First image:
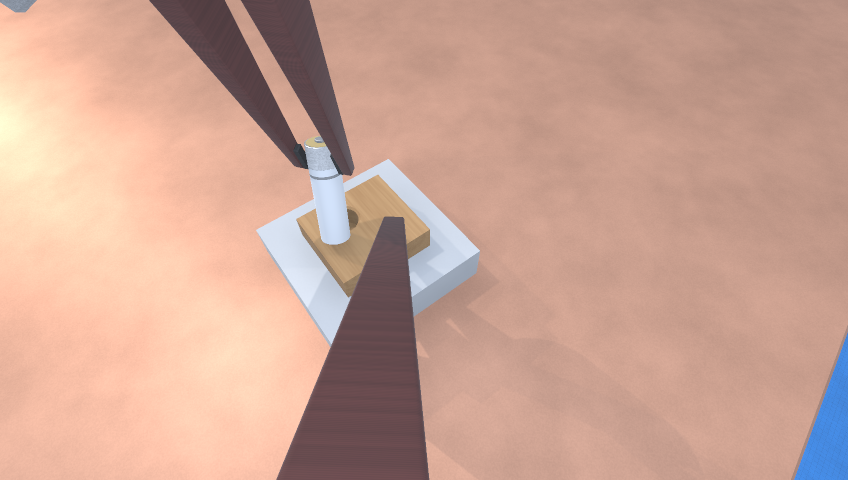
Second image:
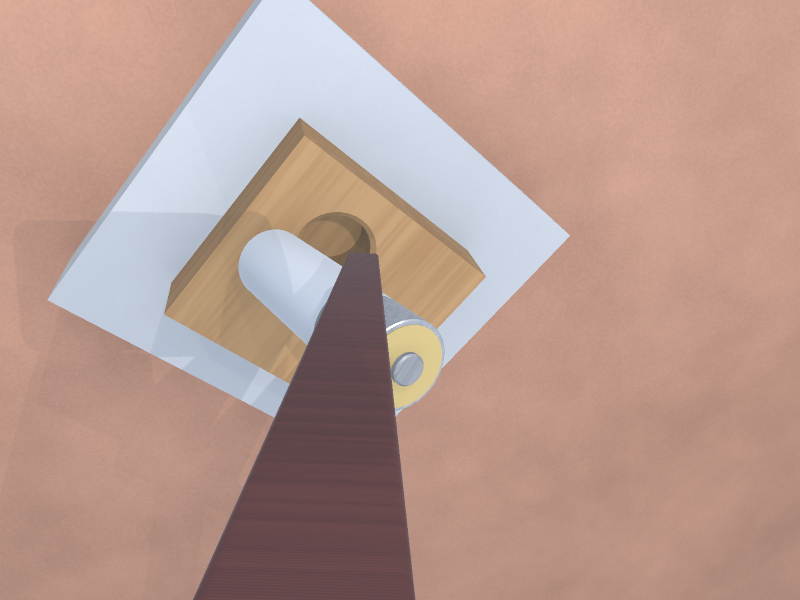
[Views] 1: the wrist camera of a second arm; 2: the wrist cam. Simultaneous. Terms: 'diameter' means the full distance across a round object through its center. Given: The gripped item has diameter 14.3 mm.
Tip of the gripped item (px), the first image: (335, 236)
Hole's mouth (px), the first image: (343, 218)
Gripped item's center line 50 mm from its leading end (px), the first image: (320, 141)
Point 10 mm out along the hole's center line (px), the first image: (340, 206)
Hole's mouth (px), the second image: (335, 250)
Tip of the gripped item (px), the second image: (272, 263)
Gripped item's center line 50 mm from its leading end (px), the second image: (404, 367)
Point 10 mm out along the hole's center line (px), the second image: (341, 272)
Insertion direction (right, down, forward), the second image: [-0.20, -0.48, 0.86]
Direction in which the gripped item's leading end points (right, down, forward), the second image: [-0.53, -0.34, 0.78]
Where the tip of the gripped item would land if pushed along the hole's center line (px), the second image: (271, 258)
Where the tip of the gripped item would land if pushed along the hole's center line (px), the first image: (336, 239)
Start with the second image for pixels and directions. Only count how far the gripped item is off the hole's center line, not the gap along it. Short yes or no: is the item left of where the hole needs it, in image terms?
Yes
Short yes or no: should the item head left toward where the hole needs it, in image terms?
No
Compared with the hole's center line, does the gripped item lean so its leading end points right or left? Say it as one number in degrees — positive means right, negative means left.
-21
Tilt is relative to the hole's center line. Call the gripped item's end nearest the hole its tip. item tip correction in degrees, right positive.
21
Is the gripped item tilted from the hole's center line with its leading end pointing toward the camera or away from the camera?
Away
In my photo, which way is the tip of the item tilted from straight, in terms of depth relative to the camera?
Away from the camera
